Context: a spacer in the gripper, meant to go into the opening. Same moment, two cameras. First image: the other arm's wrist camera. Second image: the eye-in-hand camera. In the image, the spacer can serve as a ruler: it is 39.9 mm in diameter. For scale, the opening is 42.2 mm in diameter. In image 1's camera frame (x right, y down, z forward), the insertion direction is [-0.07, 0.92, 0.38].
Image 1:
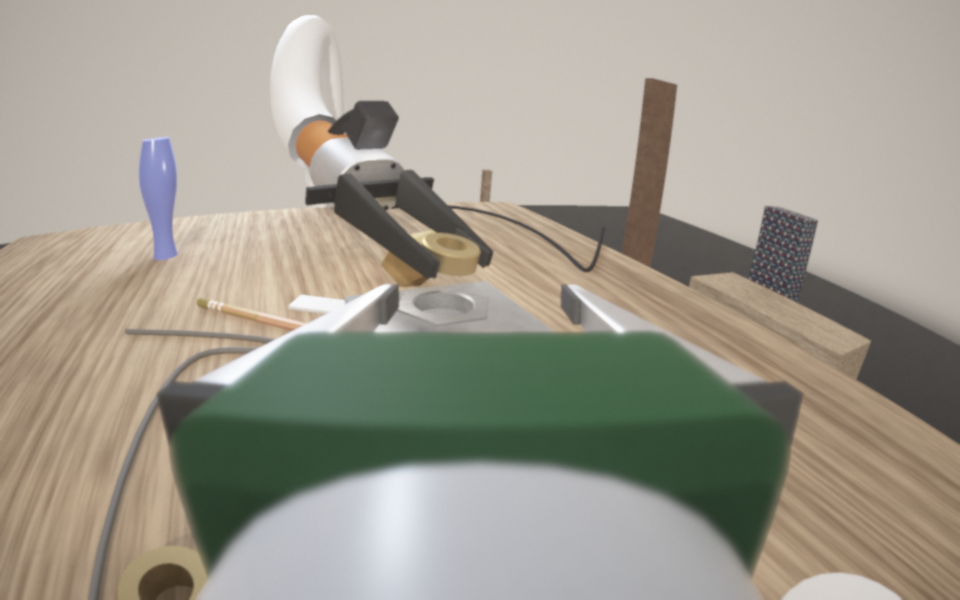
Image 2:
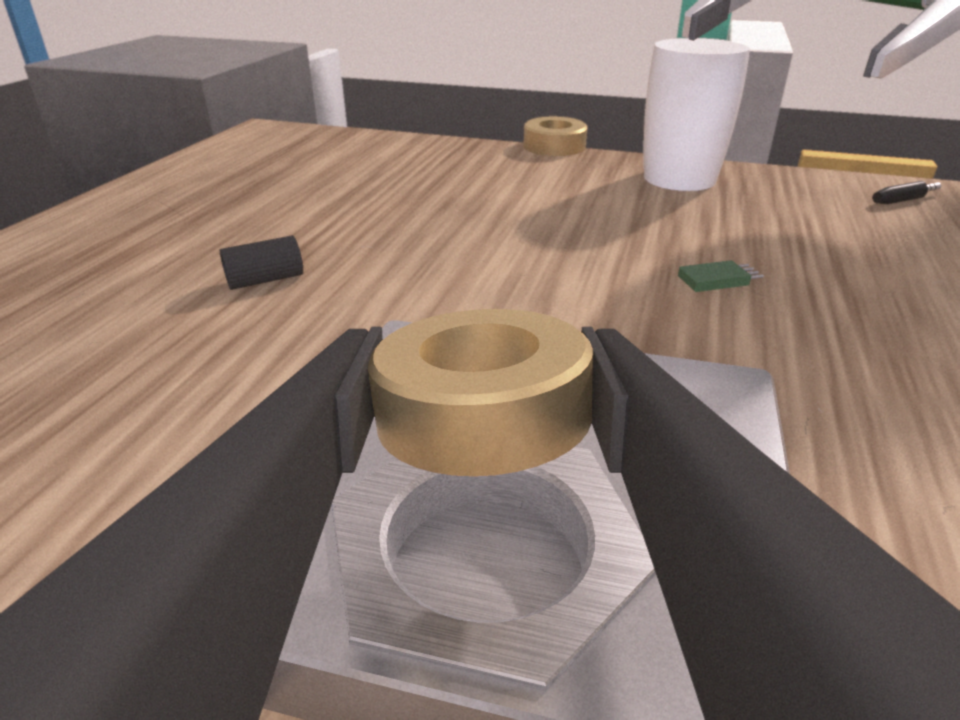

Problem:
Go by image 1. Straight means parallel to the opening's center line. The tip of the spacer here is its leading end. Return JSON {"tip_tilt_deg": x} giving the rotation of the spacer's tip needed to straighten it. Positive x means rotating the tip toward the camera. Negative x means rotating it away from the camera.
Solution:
{"tip_tilt_deg": 5}

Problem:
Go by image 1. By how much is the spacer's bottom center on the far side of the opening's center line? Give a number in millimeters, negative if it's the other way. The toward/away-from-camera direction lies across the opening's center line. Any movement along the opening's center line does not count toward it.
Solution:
-0.4

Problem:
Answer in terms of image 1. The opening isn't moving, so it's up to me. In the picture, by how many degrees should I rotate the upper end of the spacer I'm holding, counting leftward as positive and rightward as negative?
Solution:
9°

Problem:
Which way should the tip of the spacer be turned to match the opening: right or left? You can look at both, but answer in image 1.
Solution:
Right
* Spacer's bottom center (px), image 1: (447, 262)
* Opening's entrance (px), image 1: (444, 302)
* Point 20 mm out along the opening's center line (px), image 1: (445, 275)
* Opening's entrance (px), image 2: (487, 529)
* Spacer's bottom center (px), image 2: (484, 415)
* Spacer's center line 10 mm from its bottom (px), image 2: (480, 366)
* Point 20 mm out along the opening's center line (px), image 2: (487, 457)
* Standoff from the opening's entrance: 29.5 mm
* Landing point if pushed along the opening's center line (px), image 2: (483, 525)
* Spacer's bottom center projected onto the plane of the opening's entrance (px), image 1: (445, 302)

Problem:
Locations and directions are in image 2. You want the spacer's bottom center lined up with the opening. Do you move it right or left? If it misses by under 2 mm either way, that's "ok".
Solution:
ok

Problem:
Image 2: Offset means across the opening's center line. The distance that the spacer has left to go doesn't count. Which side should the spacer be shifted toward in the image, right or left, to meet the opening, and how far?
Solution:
Right, 0.7 mm

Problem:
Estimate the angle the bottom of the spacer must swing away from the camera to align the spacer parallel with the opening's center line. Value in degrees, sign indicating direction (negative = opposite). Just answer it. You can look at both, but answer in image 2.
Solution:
+9

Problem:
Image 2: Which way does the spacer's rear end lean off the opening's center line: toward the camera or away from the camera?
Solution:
Away
